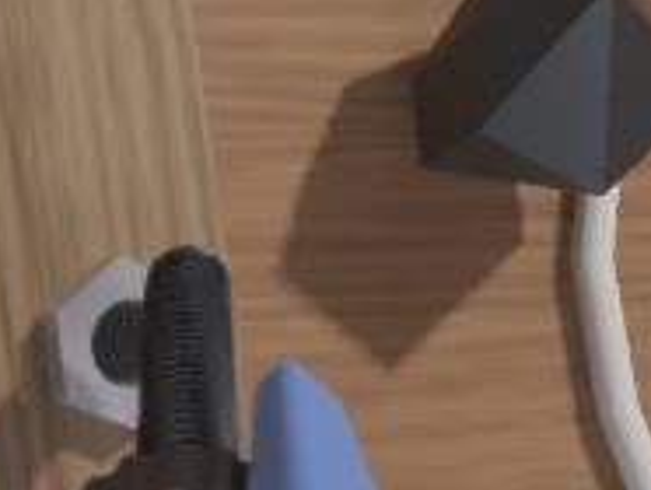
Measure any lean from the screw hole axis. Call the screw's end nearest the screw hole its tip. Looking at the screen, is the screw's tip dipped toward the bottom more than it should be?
No
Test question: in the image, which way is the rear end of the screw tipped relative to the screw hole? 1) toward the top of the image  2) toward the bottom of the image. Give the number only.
2
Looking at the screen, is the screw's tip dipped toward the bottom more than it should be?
No
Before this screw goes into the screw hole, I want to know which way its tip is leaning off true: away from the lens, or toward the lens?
Away from the lens
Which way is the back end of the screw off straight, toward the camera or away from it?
Toward the camera, by 20°.
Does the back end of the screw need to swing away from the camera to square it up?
Yes
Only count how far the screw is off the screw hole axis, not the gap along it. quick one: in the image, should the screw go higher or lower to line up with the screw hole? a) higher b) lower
b
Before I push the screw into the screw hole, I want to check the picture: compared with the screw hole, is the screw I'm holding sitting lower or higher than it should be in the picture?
higher
